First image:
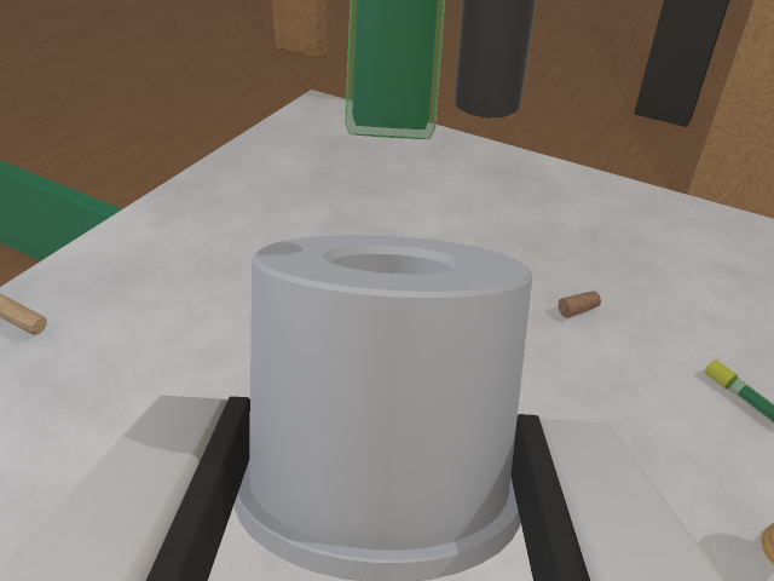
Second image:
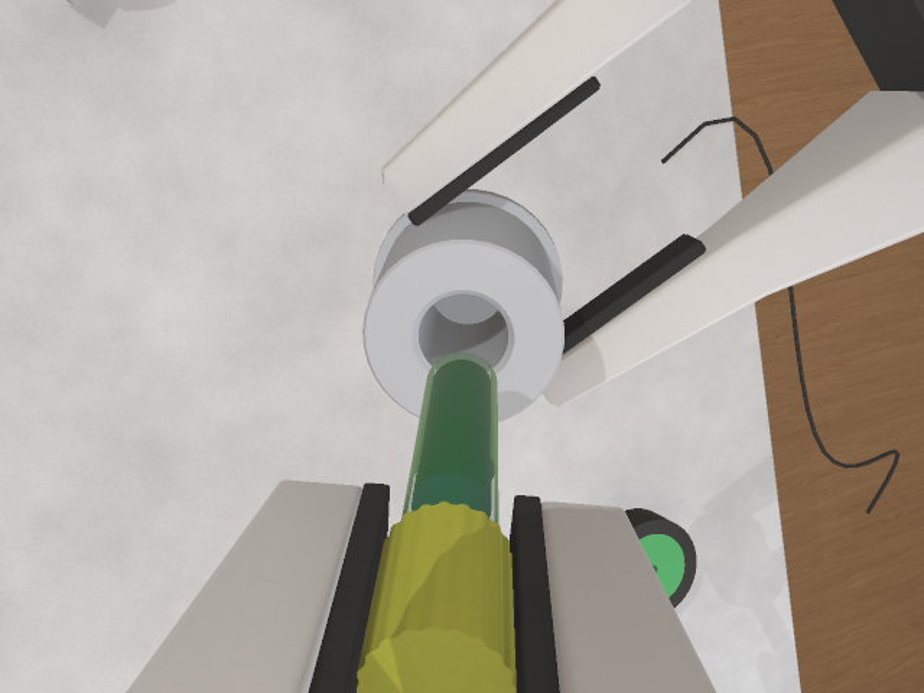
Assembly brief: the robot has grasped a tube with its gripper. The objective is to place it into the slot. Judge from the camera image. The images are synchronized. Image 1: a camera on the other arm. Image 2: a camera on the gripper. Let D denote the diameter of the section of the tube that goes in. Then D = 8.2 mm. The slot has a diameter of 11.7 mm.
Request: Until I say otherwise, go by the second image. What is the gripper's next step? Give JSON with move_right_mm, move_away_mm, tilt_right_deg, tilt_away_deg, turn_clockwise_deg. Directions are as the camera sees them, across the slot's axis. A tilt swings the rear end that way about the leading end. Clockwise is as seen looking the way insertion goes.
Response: {"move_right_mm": -0.3, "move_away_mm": -1.0, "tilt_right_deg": 0, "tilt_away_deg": 0, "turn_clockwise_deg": 0}
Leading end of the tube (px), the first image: (389, 136)
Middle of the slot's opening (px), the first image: (392, 258)
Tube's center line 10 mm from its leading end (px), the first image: (396, 19)
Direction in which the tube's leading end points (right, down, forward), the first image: [-0.06, 0.97, 0.24]
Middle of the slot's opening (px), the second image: (463, 338)
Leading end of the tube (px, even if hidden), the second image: (462, 381)
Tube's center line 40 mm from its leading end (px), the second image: (443, 606)
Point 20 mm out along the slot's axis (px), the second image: (457, 406)
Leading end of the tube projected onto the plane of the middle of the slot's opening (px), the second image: (465, 346)
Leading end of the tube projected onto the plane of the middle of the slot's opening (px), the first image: (382, 256)
